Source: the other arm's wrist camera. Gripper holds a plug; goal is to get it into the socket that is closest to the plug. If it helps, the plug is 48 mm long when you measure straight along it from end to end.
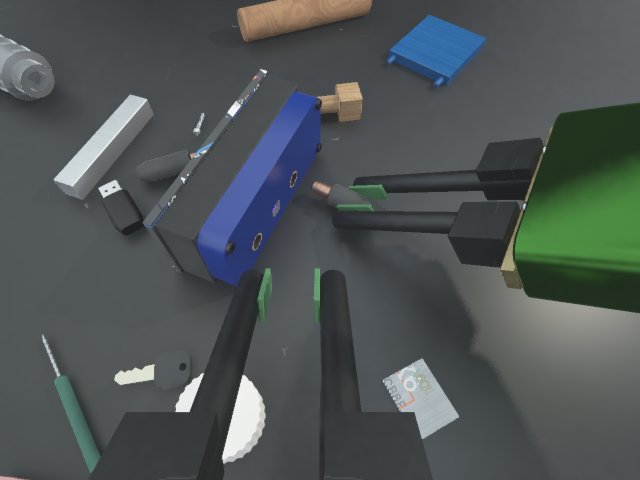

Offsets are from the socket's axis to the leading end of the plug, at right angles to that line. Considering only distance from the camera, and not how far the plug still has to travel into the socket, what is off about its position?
It is too far from the camera
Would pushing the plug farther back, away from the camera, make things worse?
Yes
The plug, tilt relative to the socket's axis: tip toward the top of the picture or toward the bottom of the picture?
up
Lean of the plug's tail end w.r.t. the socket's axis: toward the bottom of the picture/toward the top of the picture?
down
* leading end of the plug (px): (312, 185)
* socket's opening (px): (293, 179)
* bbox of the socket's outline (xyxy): [290, 172, 296, 186]
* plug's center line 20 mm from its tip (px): (340, 197)
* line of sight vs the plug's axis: 72°
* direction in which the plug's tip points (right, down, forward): [-0.88, -0.41, 0.24]
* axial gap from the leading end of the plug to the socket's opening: 11.1 mm
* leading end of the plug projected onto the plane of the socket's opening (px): (297, 180)
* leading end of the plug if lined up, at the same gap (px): (309, 184)
